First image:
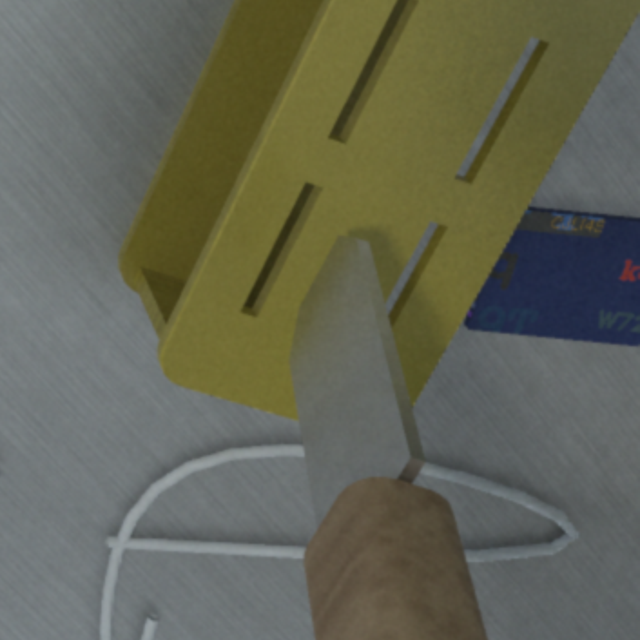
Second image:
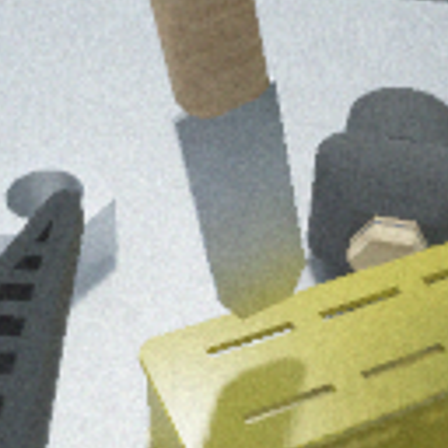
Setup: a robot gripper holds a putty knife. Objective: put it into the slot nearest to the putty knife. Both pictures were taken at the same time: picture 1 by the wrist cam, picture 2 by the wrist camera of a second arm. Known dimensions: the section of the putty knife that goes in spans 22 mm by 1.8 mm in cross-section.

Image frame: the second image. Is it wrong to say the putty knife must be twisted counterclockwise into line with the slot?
Yes

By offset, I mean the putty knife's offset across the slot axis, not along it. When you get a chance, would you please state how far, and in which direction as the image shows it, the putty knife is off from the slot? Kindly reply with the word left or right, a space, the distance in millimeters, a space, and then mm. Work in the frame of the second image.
right 3.1 mm

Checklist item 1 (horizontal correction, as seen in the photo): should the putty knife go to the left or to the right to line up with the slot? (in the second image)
Left

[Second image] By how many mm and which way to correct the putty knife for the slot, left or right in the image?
3.1 mm left

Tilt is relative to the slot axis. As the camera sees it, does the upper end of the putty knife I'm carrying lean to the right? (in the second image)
No

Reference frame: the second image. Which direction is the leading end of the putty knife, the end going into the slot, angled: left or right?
right

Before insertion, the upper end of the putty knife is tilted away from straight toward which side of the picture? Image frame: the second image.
Left
